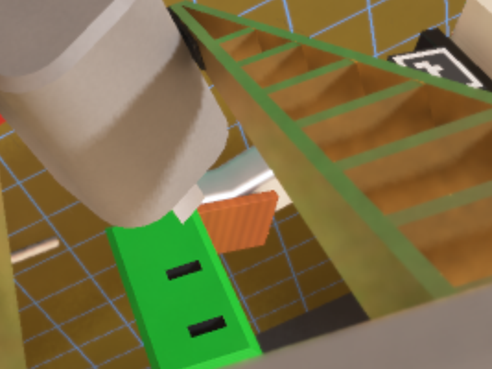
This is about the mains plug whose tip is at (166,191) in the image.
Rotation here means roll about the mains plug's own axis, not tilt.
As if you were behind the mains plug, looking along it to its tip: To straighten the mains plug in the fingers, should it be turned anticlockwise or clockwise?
clockwise
